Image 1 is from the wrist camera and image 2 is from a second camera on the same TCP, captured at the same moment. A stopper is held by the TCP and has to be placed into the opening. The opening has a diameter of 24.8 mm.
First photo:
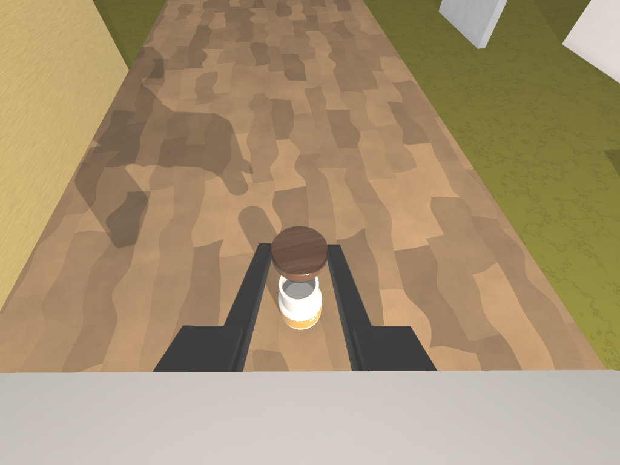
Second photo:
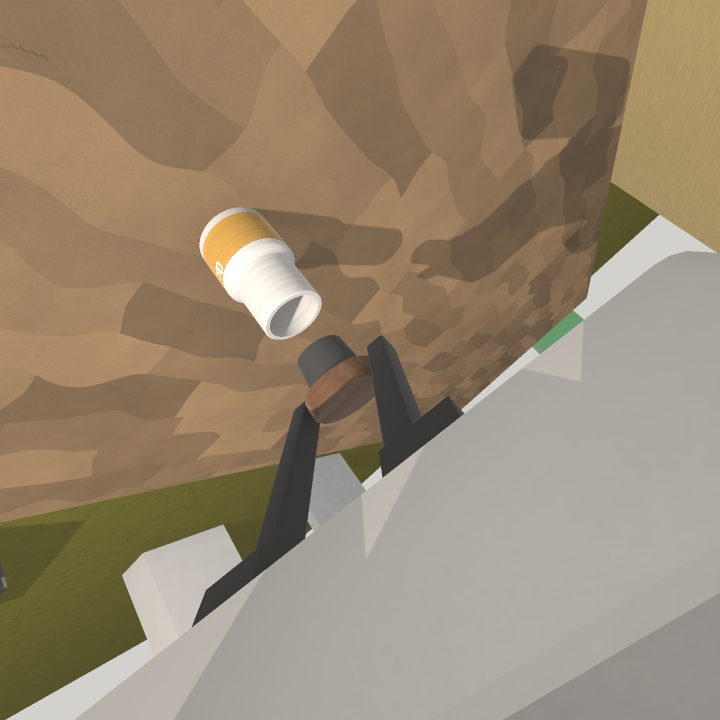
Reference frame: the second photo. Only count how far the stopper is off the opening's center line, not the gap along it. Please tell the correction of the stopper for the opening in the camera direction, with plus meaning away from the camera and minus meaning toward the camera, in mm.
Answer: -1.5 mm

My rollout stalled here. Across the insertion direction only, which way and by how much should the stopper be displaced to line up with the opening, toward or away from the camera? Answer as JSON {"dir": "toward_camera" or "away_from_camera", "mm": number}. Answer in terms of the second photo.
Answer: {"dir": "toward_camera", "mm": 1.5}

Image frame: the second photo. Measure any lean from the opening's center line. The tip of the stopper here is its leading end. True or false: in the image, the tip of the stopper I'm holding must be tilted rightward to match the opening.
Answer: False

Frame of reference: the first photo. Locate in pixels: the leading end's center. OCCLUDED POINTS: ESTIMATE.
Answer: (299, 268)

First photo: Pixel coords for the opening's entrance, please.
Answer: (298, 283)

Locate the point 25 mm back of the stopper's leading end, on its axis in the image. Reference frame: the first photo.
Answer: (299, 249)

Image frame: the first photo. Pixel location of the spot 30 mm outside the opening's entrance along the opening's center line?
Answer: (296, 263)

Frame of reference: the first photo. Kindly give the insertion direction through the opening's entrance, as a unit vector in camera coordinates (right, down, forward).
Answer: [0.00, 0.56, 0.83]

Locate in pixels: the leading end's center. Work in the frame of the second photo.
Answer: (320, 352)

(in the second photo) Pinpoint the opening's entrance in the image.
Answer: (294, 316)

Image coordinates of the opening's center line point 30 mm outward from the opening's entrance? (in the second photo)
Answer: (332, 365)

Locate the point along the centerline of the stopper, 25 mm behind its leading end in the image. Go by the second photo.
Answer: (351, 398)

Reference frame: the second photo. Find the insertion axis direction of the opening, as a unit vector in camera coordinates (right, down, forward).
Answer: [-0.59, -0.72, 0.38]

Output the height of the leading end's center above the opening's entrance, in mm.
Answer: 21.0 mm

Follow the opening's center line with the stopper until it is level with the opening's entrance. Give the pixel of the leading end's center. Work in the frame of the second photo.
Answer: (294, 319)

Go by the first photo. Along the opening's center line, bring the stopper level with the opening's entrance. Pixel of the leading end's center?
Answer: (300, 281)
